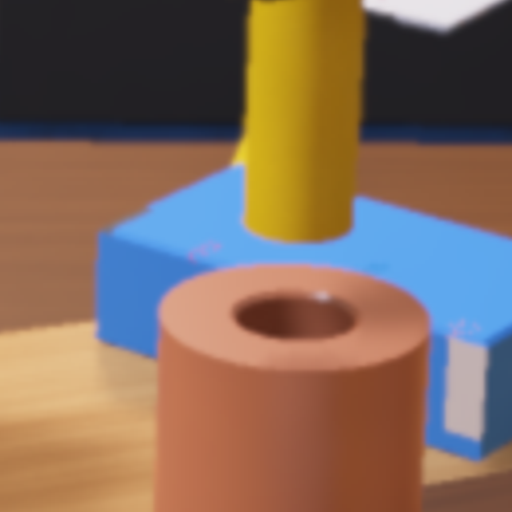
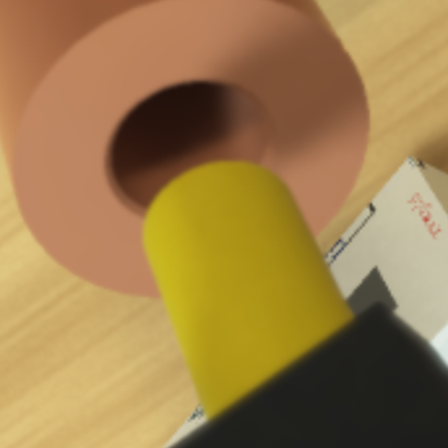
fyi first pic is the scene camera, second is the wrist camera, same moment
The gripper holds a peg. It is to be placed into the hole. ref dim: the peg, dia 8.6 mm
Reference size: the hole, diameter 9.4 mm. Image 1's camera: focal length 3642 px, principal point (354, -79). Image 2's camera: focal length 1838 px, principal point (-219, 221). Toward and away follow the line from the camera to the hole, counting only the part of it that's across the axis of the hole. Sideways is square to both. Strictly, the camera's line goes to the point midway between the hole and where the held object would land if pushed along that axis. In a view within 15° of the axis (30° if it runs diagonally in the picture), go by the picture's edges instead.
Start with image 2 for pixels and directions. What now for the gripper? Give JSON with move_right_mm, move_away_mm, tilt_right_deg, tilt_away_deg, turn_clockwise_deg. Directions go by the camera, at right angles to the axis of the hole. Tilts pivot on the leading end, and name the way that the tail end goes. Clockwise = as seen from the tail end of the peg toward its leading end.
{"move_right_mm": 0.1, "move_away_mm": -0.1, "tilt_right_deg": 0, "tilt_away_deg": 0, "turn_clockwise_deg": 0}
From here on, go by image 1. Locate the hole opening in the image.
(295, 315)
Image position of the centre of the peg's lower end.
(298, 223)
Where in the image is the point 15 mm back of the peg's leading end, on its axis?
(306, 40)
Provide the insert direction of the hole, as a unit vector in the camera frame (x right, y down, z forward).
[-0.05, 0.96, 0.29]
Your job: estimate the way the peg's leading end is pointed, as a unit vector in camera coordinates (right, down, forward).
[-0.05, 0.96, 0.29]
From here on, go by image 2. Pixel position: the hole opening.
(190, 153)
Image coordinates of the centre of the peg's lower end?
(219, 226)
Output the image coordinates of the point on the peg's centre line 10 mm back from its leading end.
(266, 334)
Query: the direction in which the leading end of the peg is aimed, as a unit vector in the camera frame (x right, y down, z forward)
[-0.04, -0.55, 0.83]
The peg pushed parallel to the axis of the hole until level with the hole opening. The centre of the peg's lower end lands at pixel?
(188, 154)
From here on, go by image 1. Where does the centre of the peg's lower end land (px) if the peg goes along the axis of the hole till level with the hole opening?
(294, 315)
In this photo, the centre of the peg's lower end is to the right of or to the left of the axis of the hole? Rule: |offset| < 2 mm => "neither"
neither
